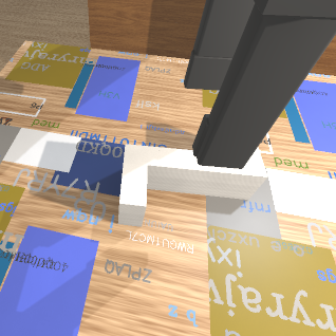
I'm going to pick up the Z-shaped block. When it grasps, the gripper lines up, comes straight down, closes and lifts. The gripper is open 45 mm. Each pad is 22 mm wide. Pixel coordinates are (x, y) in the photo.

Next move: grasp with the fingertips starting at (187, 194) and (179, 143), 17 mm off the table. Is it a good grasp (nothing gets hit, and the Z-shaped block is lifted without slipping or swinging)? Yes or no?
Yes
